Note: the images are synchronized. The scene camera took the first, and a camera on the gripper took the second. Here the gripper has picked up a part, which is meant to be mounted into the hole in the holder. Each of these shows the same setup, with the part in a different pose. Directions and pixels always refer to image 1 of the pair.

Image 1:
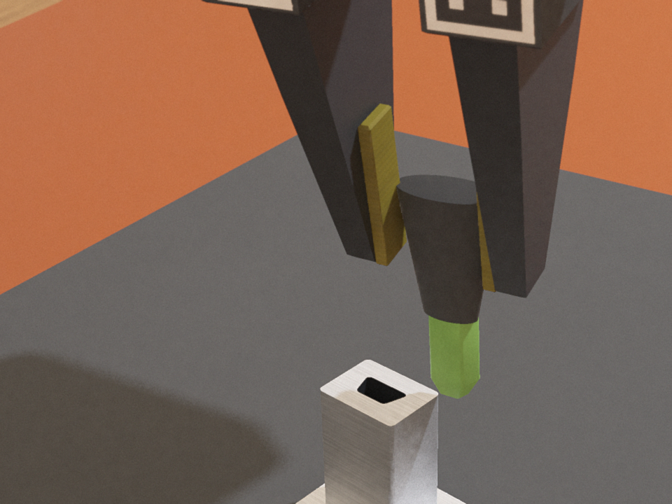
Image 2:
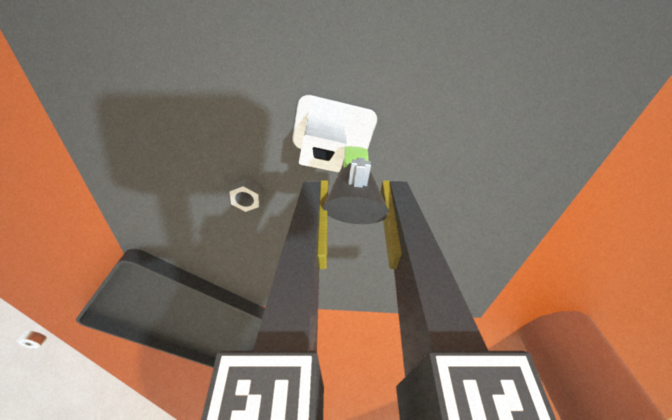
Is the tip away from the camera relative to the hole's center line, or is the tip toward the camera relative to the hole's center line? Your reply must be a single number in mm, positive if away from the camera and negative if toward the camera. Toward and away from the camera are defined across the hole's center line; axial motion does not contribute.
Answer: -3

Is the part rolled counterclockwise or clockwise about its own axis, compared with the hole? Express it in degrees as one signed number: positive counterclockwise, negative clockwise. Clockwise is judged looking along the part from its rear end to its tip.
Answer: 8

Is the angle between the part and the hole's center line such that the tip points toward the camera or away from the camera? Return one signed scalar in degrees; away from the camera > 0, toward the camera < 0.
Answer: -2
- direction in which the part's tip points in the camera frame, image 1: [0.07, 0.90, 0.43]

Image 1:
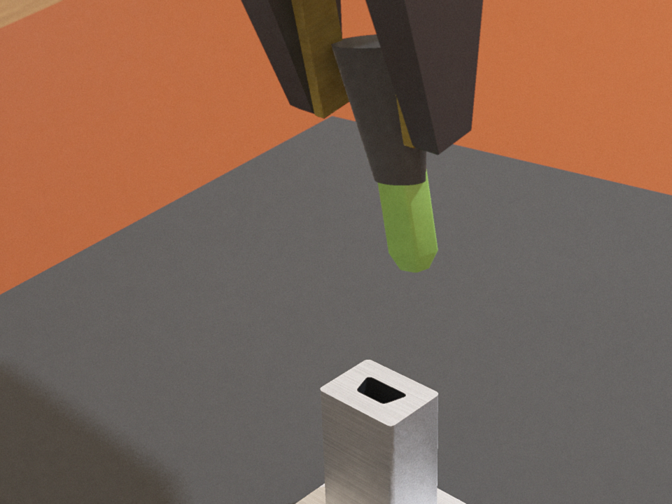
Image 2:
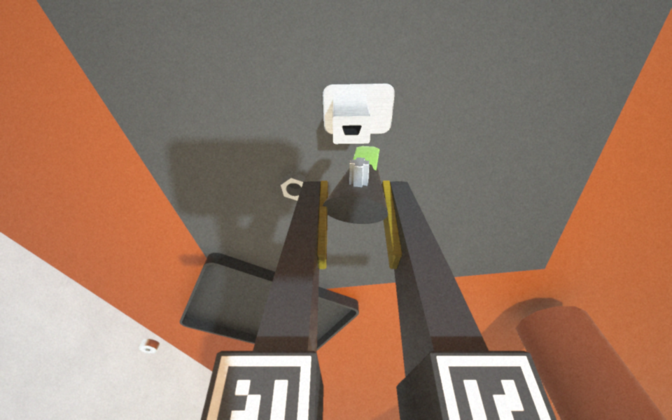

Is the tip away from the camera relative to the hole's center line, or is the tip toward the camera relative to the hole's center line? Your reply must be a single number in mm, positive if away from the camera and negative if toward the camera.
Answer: -1

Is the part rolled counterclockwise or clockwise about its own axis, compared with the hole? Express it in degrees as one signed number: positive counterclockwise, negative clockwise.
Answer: 0

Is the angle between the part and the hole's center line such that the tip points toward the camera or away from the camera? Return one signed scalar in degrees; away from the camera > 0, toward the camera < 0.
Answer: -8
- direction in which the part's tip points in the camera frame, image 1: [0.16, 0.93, 0.33]

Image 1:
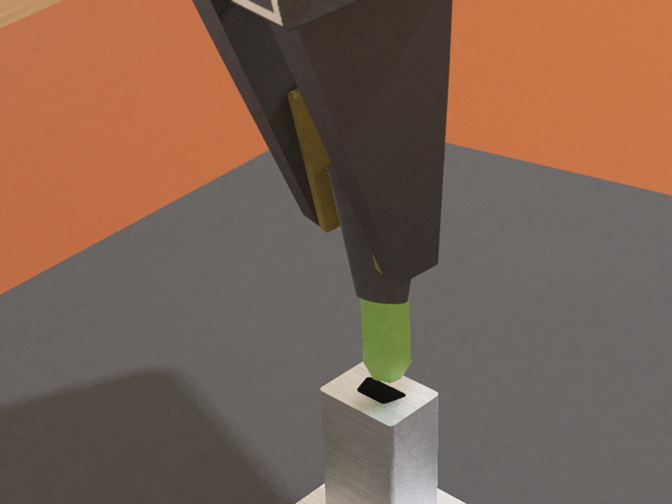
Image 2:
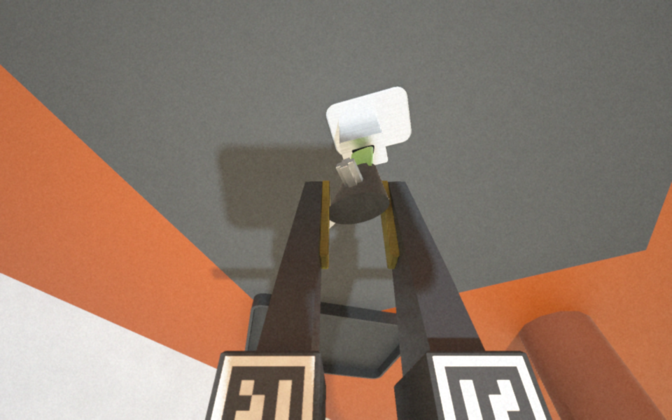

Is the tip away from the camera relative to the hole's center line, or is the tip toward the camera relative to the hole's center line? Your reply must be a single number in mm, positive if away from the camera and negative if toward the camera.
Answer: 1

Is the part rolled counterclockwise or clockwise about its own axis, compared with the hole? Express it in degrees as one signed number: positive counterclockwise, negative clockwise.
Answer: 9

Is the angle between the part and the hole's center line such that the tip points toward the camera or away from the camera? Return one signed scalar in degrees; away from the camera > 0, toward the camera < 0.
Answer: -8
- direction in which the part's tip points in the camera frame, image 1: [0.05, 0.94, 0.34]

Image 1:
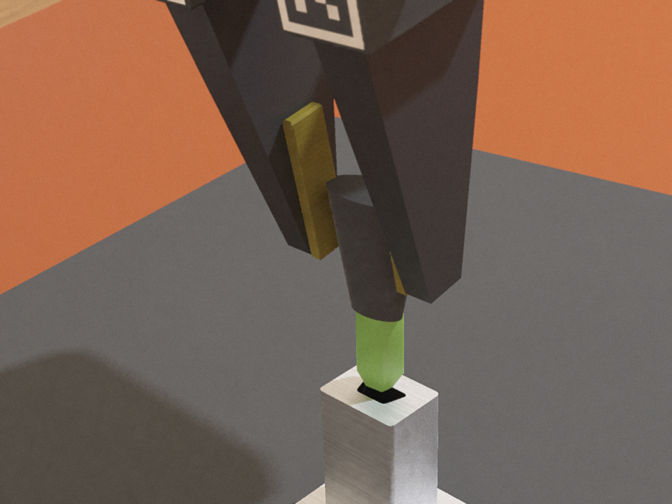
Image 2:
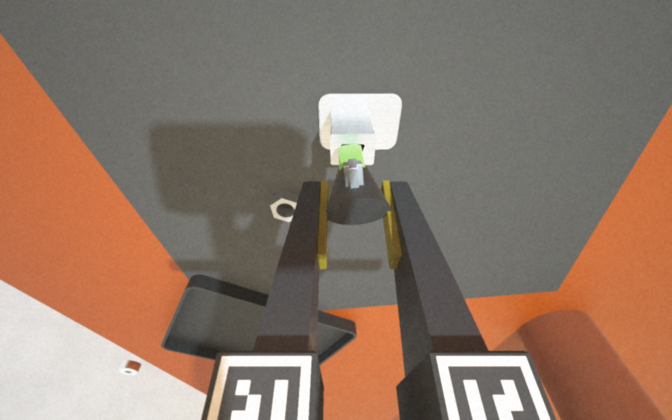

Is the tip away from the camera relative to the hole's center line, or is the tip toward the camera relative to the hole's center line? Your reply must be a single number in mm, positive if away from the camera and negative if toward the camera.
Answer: 2

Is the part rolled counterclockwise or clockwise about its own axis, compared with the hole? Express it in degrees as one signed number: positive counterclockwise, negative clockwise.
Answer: 7

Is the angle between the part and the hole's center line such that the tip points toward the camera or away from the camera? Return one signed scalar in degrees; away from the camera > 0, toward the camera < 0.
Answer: 1
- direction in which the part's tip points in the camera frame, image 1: [0.03, 0.88, 0.48]

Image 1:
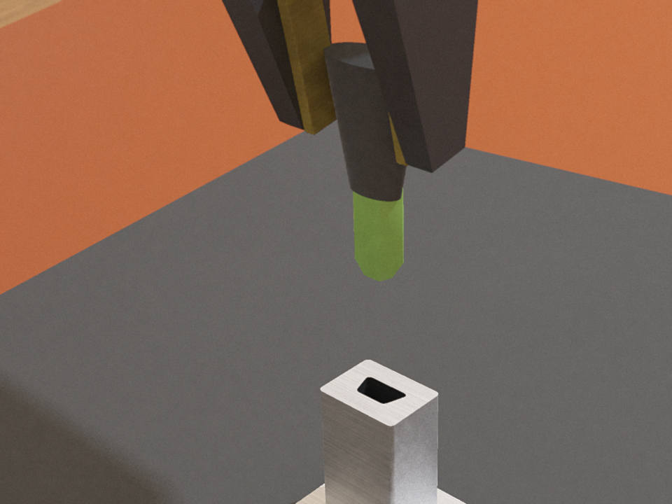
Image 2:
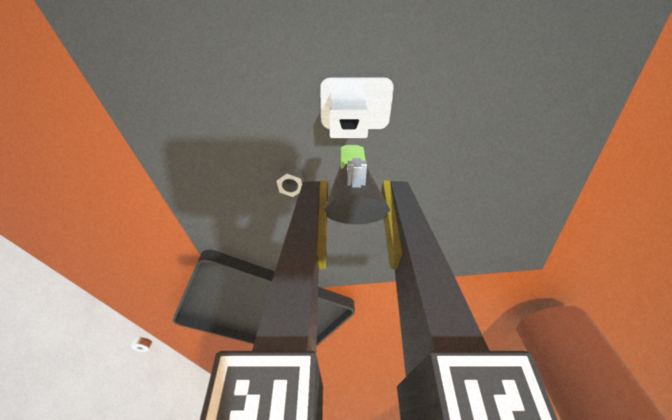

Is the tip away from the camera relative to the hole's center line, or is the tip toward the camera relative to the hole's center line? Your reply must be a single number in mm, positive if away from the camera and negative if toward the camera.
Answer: 0

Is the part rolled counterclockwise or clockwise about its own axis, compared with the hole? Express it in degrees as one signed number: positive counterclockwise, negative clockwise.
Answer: 0

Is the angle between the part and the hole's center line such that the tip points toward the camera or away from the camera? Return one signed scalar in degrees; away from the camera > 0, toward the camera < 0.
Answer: 0
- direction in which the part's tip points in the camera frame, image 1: [0.03, 0.88, 0.47]
